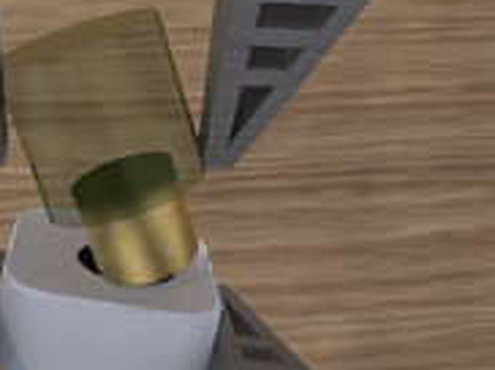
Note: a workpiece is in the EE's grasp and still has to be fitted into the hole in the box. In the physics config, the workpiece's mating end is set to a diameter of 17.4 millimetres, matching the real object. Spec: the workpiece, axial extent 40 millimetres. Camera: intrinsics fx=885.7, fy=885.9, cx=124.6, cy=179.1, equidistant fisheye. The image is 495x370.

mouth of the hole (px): (126,262)
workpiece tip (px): (150,262)
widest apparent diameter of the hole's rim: 100 px
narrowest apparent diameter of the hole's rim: 38 px
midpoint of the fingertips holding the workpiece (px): (103,150)
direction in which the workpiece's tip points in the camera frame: [0.30, 0.91, 0.30]
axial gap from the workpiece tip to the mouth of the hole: 4.0 mm
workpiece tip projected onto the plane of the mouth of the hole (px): (146,283)

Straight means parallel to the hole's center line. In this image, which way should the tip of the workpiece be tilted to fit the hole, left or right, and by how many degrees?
Left, 27 degrees

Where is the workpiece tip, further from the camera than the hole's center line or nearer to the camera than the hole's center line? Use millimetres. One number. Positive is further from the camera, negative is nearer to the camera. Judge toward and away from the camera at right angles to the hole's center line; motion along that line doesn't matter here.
-7.3

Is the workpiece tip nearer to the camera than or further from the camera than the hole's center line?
nearer
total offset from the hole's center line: 8.3 mm
